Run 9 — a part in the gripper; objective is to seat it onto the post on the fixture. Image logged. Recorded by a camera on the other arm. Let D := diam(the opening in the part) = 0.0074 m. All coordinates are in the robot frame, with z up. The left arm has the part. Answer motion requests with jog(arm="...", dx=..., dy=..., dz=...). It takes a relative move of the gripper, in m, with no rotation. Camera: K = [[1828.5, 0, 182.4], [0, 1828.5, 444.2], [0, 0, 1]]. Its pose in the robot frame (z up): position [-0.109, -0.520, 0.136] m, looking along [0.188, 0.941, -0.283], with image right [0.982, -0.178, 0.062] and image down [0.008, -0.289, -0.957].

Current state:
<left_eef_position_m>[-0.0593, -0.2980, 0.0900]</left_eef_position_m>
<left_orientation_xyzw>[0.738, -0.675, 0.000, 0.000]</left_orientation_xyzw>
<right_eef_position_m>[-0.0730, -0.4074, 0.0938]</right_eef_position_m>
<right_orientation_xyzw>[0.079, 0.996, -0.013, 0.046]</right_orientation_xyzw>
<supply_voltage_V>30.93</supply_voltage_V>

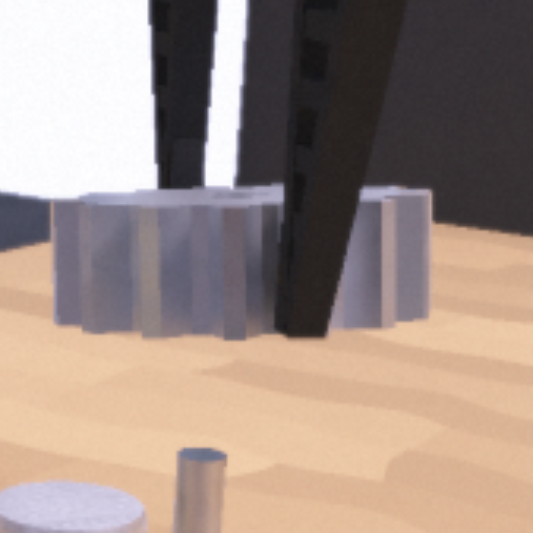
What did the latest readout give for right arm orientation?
[0.079, 0.996, -0.013, 0.046]

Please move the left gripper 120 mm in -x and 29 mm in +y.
jog(arm="left", dx=-0.1200, dy=0.0290, dz=0.0000)
